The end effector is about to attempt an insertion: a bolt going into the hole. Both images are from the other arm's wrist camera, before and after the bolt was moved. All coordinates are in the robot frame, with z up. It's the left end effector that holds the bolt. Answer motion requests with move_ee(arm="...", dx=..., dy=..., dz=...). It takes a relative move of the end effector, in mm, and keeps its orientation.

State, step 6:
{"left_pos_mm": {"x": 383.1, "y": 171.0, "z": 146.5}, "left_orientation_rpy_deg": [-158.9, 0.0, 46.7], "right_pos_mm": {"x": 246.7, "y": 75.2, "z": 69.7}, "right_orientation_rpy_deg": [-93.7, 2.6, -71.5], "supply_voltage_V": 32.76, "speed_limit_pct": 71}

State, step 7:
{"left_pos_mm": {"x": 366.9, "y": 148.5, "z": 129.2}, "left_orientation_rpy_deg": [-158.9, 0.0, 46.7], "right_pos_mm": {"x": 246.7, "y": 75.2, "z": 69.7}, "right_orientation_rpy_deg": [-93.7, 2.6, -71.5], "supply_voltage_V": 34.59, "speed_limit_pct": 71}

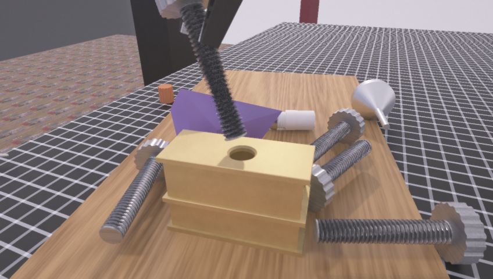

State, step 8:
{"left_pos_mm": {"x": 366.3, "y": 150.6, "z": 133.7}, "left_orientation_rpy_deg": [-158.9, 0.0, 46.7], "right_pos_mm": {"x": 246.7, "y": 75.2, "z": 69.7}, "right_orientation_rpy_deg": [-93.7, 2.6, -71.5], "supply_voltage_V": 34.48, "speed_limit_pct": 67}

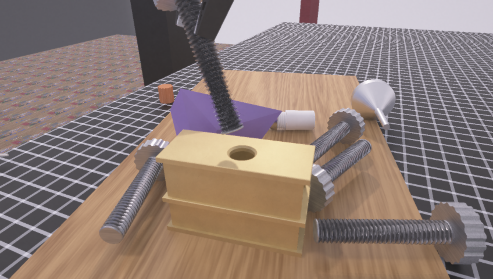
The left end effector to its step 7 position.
move_ee(arm="left", dx=0.6, dy=-2.1, dz=-4.5)
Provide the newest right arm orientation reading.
[-93.7, 2.6, -71.5]
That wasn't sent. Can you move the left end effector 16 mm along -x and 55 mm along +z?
move_ee(arm="left", dx=-16.0, dy=0.0, dz=55.0)
